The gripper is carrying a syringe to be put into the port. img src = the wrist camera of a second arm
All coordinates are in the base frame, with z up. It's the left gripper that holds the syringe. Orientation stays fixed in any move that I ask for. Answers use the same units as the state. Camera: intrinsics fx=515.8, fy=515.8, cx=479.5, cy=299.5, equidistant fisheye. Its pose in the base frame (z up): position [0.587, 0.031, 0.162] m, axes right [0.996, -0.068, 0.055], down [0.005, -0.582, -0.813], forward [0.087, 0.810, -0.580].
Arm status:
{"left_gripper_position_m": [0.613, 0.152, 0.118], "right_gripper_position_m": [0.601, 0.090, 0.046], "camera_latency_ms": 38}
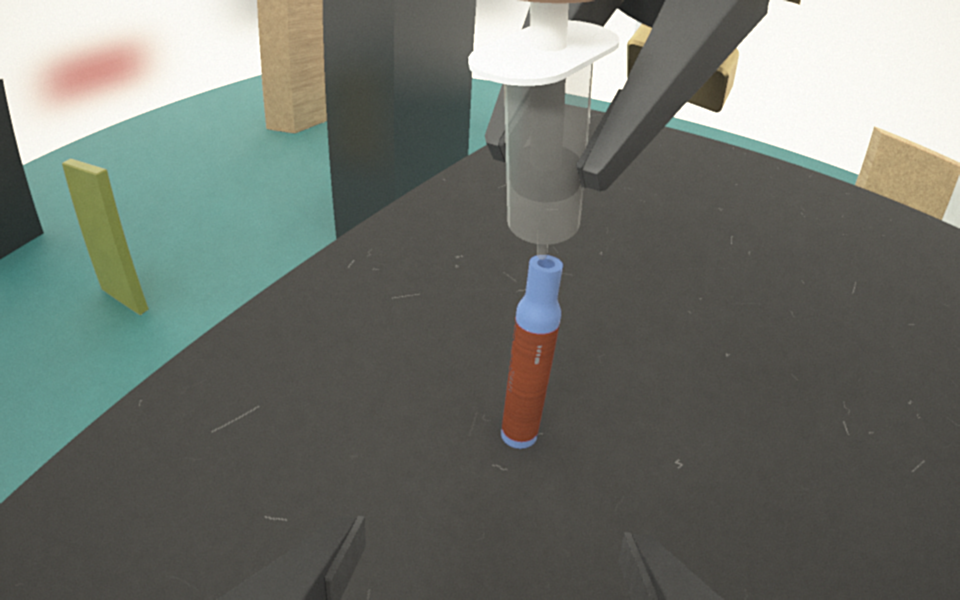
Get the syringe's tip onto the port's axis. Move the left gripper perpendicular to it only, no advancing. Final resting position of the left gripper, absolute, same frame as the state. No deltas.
[0.615, 0.155, 0.118]
